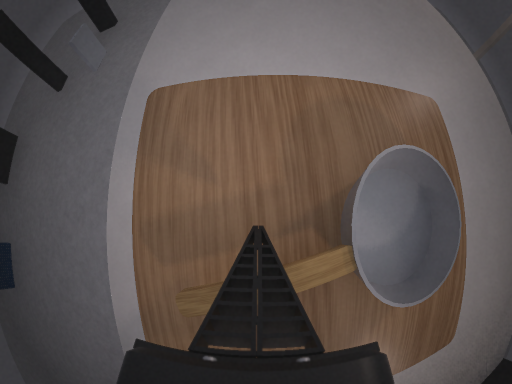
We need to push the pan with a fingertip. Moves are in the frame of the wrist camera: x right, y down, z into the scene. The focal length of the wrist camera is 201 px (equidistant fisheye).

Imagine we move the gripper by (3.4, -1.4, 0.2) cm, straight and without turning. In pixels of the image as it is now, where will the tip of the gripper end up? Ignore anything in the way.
(302, 212)

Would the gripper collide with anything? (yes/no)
no
